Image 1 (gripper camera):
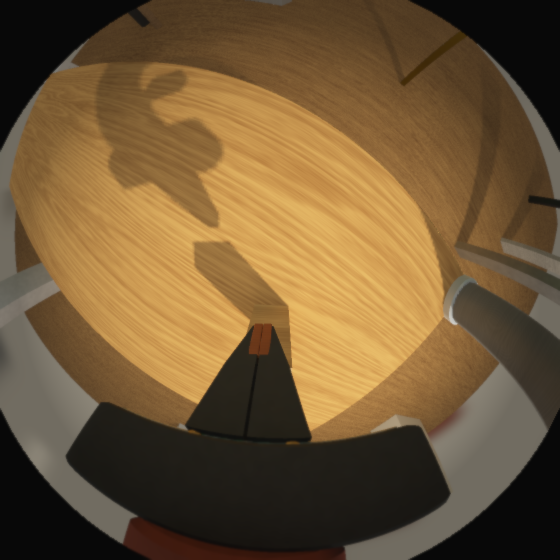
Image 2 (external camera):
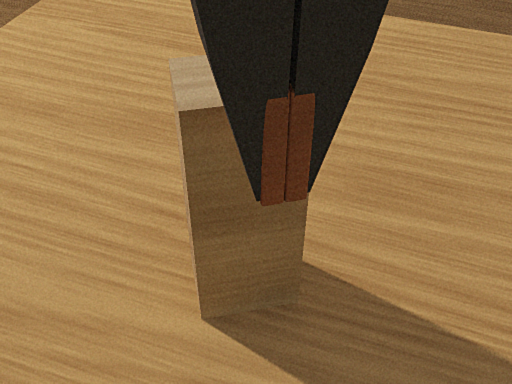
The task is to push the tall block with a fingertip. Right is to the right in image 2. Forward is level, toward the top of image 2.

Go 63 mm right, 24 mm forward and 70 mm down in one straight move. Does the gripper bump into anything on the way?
No.
